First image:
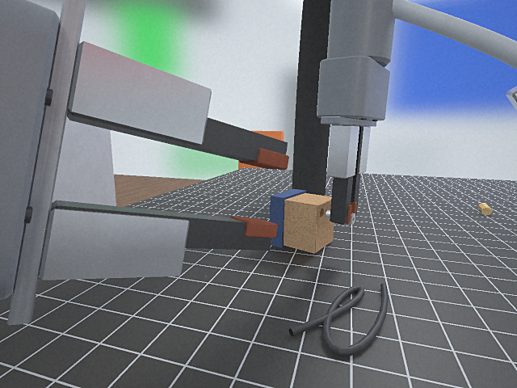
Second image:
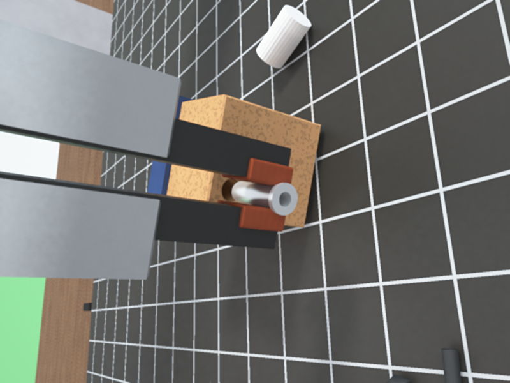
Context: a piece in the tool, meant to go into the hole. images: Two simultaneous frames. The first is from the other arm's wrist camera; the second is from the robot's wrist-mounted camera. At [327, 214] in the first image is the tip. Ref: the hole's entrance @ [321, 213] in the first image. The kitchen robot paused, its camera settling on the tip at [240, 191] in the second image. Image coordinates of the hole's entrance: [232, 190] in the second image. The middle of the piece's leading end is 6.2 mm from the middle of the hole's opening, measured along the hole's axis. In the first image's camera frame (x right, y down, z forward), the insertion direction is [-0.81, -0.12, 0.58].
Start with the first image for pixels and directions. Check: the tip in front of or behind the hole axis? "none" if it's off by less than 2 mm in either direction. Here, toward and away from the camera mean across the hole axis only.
none
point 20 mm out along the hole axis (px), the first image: [340, 216]
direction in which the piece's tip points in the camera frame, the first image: [-0.81, -0.13, 0.58]
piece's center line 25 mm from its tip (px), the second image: [279, 198]
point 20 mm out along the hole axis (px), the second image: [260, 195]
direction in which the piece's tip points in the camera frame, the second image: [-0.57, -0.09, 0.82]
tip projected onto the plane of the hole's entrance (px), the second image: [232, 190]
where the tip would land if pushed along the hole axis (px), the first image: [321, 213]

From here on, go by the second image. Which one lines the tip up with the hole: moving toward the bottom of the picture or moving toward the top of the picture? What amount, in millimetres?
0.0 mm
